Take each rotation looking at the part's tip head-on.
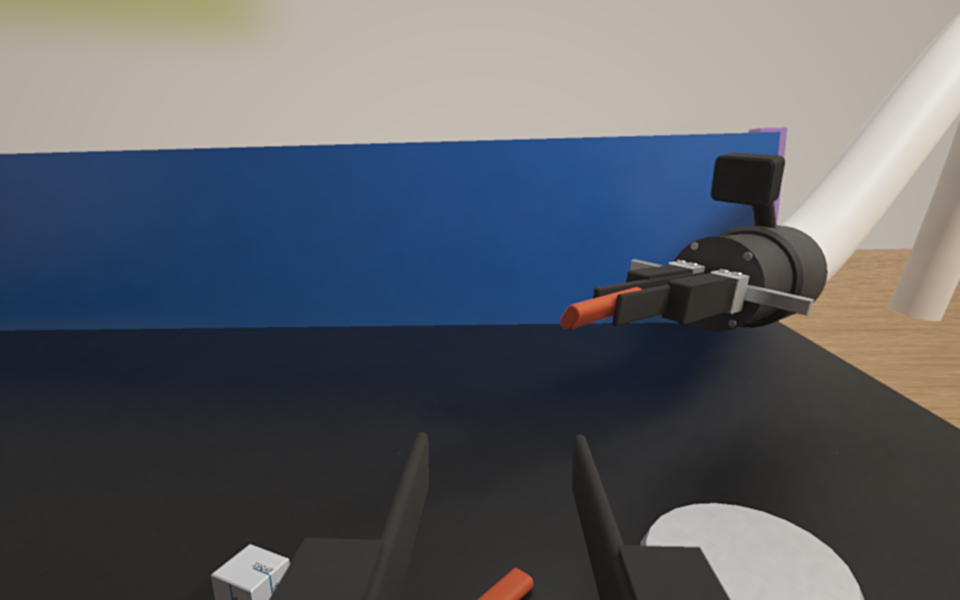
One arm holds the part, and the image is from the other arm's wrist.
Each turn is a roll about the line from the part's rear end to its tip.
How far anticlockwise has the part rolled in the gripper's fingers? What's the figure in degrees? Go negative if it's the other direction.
-27
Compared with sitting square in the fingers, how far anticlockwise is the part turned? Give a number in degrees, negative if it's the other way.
-27
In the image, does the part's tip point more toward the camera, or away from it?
toward
